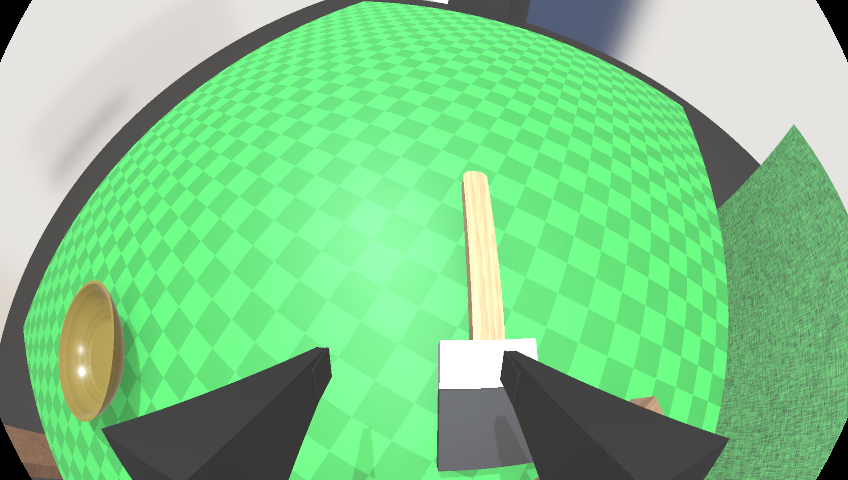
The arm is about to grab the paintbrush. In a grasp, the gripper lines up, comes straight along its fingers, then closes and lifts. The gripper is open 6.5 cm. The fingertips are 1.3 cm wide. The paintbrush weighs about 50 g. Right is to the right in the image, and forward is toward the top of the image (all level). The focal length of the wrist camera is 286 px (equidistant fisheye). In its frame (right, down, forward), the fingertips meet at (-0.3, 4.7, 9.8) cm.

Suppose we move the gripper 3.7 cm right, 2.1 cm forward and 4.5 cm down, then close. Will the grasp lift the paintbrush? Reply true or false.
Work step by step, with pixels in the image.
Open fingertips: (425, 335) and (538, 331)
Their height above the table: 1.0 cm
Way in: clear.
The fingers overlap it by 0.8 cm from their tips.
Width at the pads: 5.3 cm
Once gripped, the pads press on it head-on.
Weight: about 50 g
Center of mass: (486, 338)
The pads can hold that.
Answer: true

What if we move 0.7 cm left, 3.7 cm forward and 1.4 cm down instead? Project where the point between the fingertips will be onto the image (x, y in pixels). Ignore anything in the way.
(402, 288)

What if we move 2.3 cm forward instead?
(416, 308)

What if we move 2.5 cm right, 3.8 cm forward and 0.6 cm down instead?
(474, 280)

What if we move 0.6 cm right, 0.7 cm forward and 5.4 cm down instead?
(427, 362)

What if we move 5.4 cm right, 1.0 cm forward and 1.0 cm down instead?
(539, 339)

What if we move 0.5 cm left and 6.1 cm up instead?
(384, 338)

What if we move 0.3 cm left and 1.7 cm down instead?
(408, 370)

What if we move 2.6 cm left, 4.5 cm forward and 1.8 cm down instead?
(362, 275)
